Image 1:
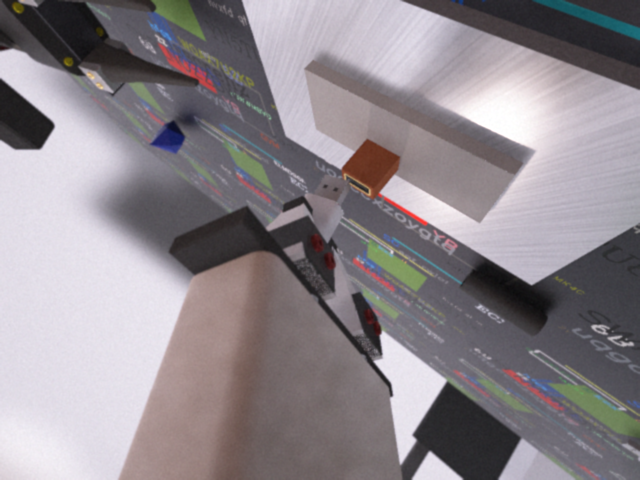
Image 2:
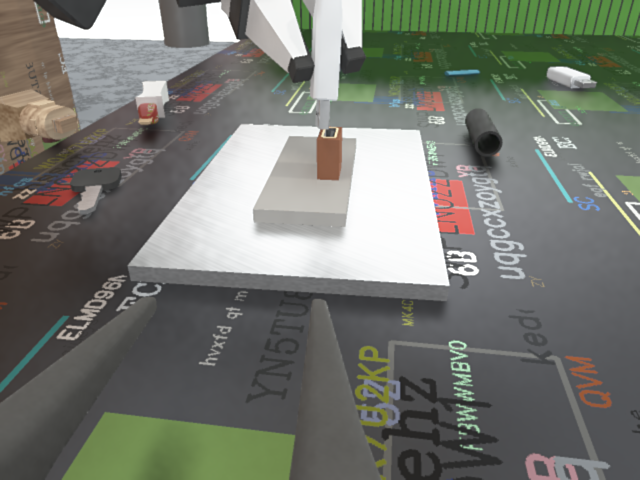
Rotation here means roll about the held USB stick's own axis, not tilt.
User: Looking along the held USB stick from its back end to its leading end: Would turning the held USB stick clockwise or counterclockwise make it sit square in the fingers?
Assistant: Counterclockwise

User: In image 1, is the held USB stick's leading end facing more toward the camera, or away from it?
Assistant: Away

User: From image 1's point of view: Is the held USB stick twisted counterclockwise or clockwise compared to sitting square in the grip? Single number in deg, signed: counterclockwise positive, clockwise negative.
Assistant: -18
